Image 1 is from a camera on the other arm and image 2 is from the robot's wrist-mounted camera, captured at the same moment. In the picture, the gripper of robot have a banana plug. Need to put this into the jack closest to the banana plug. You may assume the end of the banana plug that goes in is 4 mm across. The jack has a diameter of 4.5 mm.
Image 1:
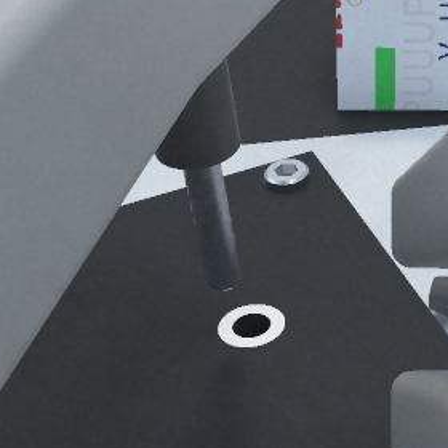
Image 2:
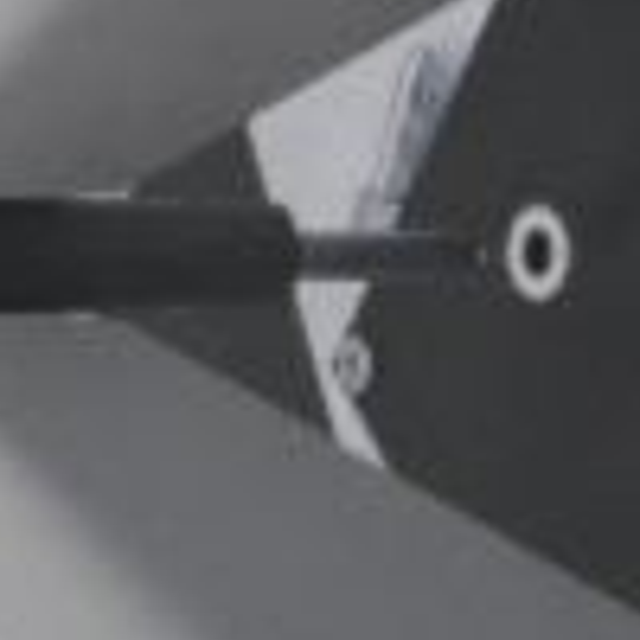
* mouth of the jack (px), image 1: (251, 325)
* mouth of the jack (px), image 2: (537, 252)
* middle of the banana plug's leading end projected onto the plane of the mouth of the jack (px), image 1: (235, 340)
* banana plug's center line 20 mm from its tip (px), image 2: (251, 255)
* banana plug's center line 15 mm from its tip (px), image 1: (202, 170)
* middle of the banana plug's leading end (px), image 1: (224, 283)
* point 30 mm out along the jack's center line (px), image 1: (210, 101)
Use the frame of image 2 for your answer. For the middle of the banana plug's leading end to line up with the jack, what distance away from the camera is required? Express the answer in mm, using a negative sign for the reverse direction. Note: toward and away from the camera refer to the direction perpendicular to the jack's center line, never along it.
3.0
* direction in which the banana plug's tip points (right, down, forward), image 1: [0.06, 0.77, 0.63]
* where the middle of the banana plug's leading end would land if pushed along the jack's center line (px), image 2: (559, 255)
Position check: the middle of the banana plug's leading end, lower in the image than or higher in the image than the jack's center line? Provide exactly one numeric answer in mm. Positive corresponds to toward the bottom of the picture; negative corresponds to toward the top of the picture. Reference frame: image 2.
0.3
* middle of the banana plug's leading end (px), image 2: (472, 255)
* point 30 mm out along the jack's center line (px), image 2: (215, 252)
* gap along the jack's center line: 8.3 mm
